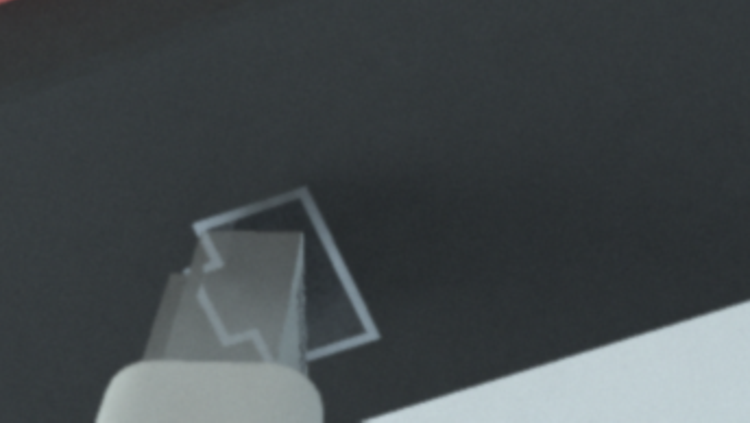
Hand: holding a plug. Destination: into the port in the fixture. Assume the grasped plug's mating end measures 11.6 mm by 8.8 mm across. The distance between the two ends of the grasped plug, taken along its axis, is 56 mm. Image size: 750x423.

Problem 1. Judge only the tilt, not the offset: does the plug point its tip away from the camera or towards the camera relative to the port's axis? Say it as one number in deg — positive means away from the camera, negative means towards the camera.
1
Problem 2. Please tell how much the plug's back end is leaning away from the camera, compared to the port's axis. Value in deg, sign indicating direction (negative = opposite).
-1
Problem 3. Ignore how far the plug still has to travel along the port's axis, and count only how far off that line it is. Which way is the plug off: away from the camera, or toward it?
toward
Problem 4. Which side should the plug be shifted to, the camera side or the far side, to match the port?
The far side, 3.2 mm.
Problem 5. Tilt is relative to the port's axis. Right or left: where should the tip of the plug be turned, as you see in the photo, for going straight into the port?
left
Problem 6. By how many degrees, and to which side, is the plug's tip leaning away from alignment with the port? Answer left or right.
2 degrees, right
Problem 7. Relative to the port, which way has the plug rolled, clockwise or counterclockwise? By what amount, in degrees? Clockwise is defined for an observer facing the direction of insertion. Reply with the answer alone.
Clockwise, 22°
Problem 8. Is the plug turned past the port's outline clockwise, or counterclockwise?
clockwise
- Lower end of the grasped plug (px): (255, 304)
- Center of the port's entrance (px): (287, 281)
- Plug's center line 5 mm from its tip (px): (244, 353)
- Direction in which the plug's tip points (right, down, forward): [0.03, -0.33, 0.94]
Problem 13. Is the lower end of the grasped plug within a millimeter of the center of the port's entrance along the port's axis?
No
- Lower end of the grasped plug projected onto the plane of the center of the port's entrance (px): (267, 240)
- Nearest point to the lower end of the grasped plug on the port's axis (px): (277, 347)
